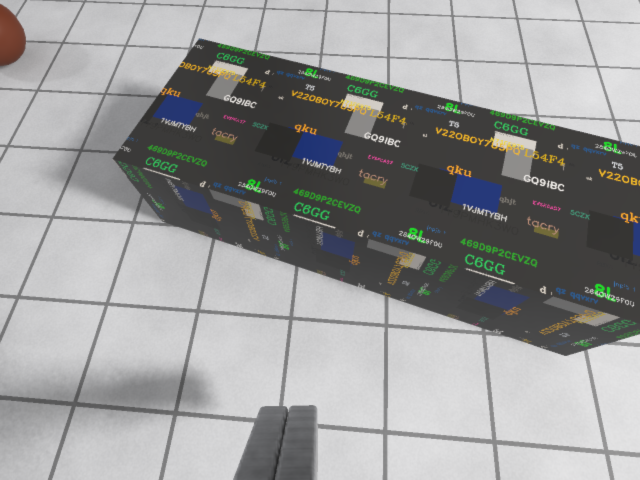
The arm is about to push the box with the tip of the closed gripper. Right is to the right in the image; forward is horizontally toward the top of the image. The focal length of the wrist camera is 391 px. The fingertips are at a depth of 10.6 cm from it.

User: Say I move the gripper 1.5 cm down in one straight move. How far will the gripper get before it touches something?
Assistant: All the way
